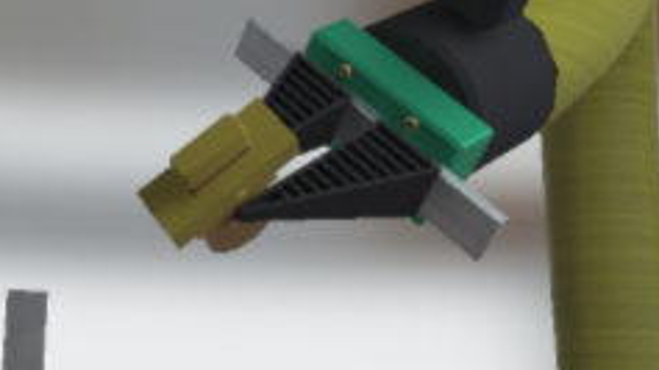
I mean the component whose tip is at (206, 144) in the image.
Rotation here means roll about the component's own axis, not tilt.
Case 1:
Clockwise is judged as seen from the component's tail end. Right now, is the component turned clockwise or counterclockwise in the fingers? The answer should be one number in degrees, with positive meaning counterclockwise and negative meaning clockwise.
6
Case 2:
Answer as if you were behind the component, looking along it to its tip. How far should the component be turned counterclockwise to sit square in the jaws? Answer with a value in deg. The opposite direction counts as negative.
-6
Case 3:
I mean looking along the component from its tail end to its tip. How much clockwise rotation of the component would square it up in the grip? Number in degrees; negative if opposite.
6
